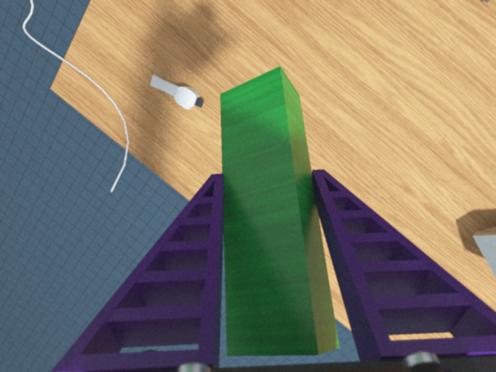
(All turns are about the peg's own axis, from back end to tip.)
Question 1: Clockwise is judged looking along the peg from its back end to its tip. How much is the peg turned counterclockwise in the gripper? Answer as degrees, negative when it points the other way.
30
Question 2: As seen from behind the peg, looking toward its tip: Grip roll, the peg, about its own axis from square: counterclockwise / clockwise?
counterclockwise
